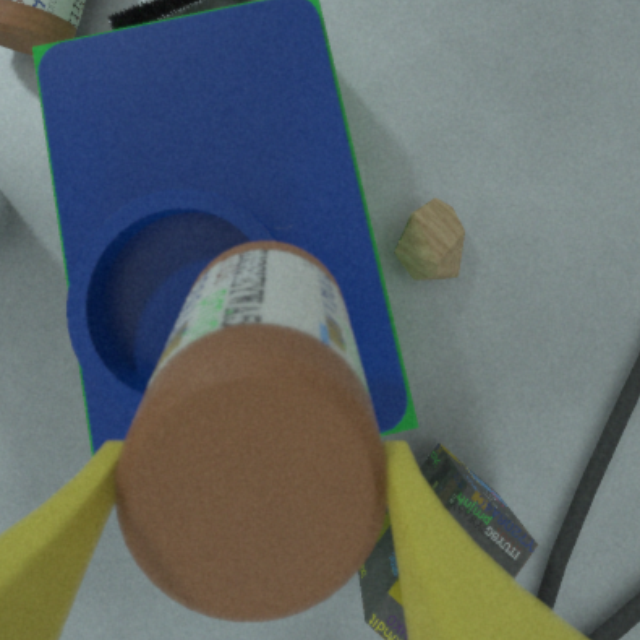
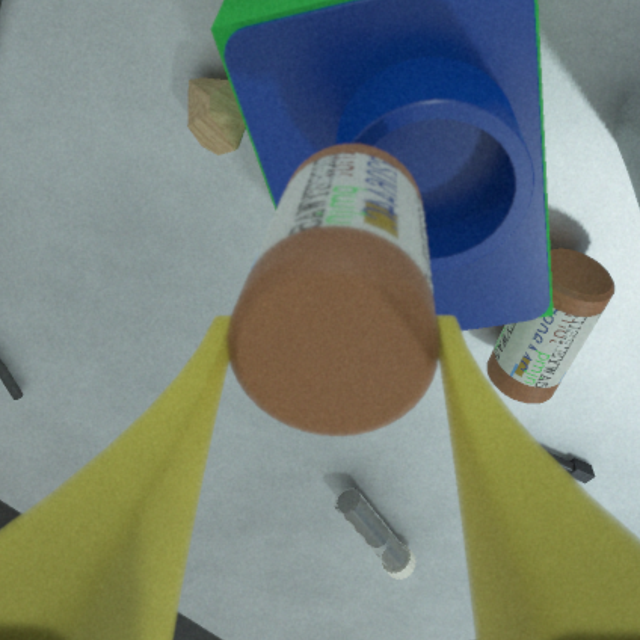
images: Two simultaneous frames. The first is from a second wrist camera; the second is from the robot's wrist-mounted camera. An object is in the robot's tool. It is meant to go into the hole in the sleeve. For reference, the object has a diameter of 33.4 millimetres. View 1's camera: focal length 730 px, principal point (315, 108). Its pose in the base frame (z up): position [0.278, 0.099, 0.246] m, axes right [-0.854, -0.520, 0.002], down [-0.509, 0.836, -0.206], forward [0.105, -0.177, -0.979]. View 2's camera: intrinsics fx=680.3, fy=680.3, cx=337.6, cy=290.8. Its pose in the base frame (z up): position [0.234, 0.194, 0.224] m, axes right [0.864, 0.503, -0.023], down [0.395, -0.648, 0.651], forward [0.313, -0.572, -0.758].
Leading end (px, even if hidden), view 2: (352, 209)
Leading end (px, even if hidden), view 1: (265, 317)
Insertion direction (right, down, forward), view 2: [0.02, -0.65, 0.76]
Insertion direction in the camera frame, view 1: [0.00, 0.21, 0.98]
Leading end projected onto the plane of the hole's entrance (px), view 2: (352, 185)

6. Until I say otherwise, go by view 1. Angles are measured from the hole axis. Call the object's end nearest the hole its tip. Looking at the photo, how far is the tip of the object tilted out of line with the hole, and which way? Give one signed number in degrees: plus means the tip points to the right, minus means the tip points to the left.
-2°

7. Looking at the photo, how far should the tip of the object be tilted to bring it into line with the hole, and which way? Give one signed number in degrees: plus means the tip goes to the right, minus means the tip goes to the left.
2°
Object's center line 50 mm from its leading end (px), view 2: (338, 306)
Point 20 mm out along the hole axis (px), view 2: (439, 241)
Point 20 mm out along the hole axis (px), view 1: (160, 307)
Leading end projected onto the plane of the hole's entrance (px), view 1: (269, 314)

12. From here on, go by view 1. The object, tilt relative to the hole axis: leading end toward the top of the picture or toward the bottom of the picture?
Up
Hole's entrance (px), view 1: (178, 301)

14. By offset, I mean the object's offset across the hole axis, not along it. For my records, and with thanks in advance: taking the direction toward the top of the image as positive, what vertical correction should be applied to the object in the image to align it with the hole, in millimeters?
+3 mm

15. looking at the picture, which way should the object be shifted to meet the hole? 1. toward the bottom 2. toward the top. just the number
2
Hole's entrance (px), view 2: (432, 194)
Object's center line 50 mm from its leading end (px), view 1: (257, 430)
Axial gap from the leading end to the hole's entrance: 11 mm
